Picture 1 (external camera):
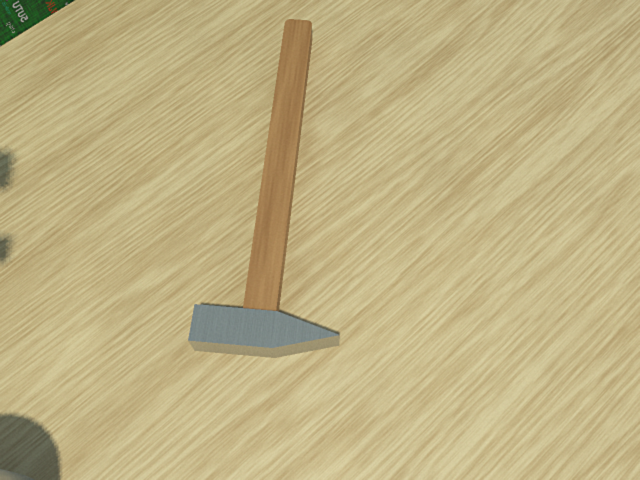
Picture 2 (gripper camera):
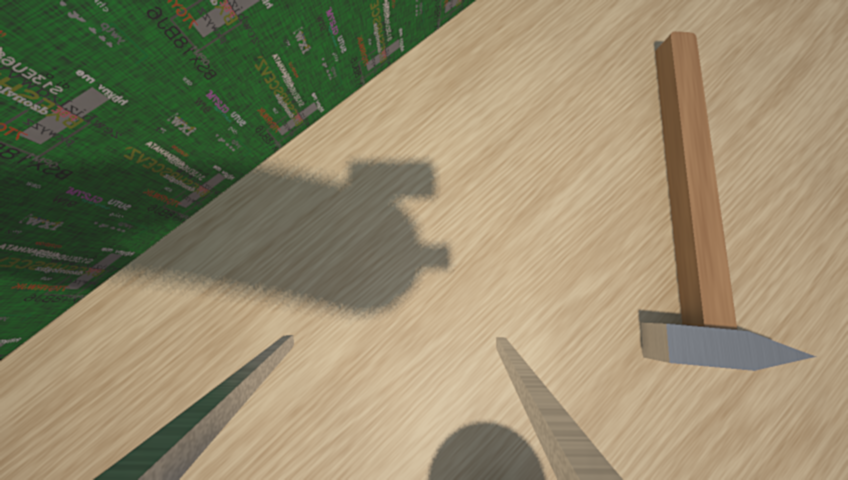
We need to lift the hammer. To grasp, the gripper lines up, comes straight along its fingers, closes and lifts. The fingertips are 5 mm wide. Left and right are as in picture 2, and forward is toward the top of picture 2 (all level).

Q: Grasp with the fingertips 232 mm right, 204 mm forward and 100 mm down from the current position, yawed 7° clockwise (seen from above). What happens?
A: It swings in the fingers, since they grip too far from its center of mass.
